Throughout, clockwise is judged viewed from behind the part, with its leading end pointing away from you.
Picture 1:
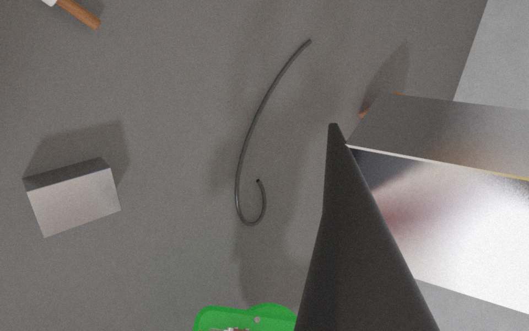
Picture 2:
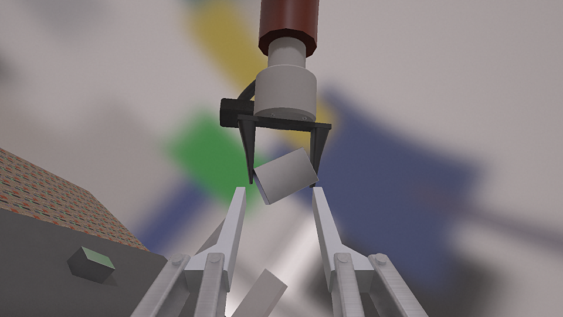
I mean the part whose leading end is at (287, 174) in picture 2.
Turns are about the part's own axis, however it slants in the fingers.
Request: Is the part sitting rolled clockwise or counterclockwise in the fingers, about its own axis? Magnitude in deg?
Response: Clockwise, 28°
